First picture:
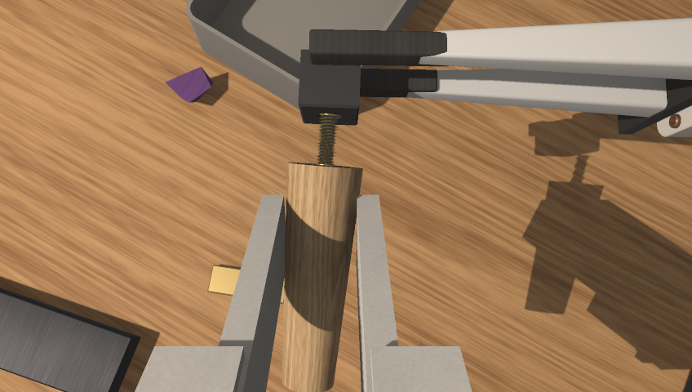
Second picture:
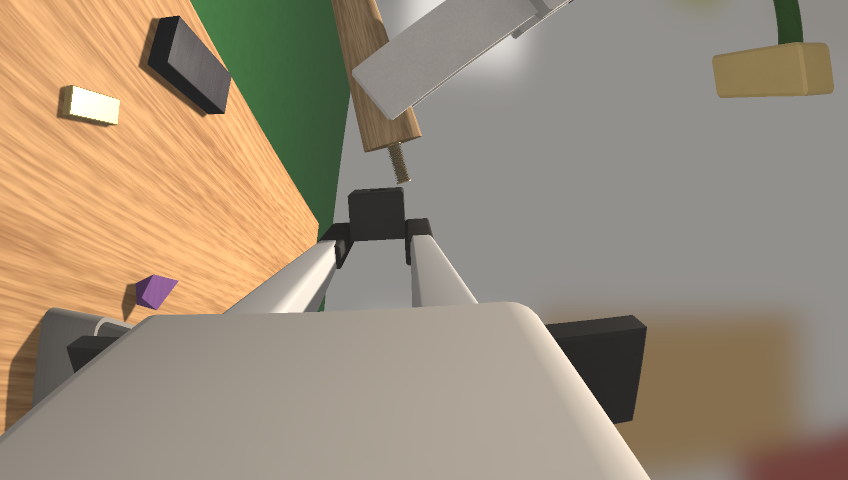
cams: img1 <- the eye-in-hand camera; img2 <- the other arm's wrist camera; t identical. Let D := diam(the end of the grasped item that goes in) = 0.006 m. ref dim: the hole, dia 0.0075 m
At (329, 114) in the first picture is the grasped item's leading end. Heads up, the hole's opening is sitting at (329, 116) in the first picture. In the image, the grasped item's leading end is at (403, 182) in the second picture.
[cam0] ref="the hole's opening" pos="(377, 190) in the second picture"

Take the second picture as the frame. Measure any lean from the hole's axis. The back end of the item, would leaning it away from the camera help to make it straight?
No
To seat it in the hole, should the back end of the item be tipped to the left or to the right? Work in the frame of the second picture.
right
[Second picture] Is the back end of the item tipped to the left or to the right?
left
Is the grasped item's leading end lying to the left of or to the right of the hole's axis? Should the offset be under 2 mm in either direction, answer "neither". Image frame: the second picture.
Right
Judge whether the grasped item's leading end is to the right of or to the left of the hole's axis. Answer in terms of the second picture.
Right
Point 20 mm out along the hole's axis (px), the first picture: (326, 178)
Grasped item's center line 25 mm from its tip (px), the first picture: (322, 197)
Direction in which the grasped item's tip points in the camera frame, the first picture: [0.08, -0.99, -0.07]
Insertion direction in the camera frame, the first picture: [0.04, -0.99, 0.15]
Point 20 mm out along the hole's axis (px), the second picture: (374, 138)
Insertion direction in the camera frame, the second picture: [0.05, 0.98, 0.19]
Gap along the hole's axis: 0.24 cm
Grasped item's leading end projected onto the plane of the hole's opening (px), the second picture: (404, 188)
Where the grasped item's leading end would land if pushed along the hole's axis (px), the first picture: (329, 106)
